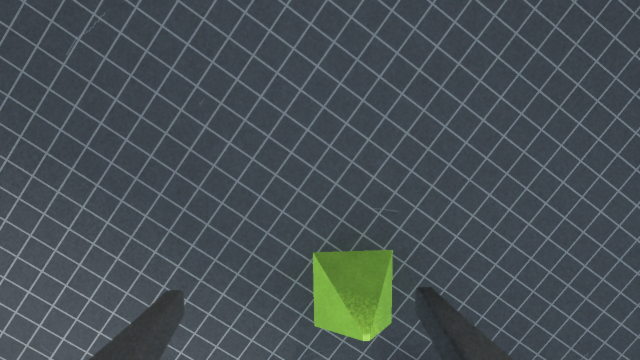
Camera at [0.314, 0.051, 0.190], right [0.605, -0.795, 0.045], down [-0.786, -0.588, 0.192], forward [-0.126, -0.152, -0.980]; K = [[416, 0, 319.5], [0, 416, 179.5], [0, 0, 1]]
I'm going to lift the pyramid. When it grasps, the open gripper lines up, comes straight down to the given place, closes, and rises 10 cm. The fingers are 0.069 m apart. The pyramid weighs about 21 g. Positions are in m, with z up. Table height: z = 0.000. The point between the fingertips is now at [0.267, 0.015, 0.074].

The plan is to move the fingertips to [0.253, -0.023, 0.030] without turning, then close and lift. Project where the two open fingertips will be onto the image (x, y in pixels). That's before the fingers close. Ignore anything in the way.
[272, 325] and [435, 323]

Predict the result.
It's held firmly, and lifts cleanly.
